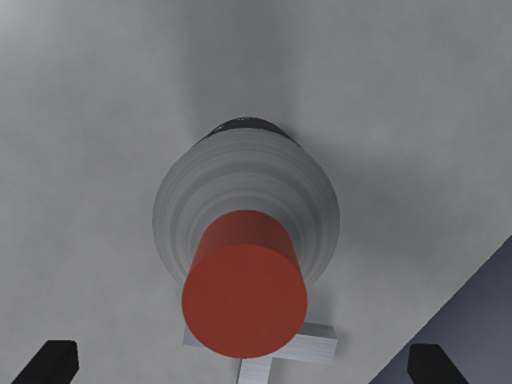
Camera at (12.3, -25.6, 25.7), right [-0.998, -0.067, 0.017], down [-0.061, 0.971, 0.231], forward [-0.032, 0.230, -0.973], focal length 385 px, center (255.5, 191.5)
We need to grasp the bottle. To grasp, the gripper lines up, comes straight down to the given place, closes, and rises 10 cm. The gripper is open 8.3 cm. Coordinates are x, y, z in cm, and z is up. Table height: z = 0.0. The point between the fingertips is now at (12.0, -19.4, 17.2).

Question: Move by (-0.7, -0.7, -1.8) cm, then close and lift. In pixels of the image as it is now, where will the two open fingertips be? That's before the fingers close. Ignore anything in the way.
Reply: (128, 295) and (408, 298)

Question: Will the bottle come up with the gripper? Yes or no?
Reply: No
